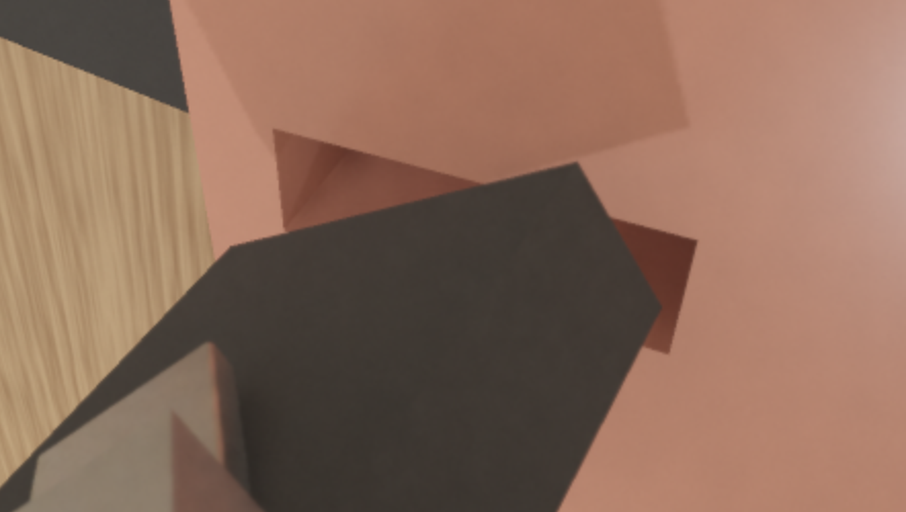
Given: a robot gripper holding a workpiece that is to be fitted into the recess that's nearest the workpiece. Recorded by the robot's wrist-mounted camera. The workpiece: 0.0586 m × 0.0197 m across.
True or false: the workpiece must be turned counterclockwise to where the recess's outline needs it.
False
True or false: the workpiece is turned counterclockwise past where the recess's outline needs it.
True
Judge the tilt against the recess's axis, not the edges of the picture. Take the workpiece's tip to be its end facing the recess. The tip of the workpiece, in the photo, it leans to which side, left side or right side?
right
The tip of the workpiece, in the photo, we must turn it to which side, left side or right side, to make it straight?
left
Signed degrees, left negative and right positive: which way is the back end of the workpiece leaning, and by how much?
-2.8°
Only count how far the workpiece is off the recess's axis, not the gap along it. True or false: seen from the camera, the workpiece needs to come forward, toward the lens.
False
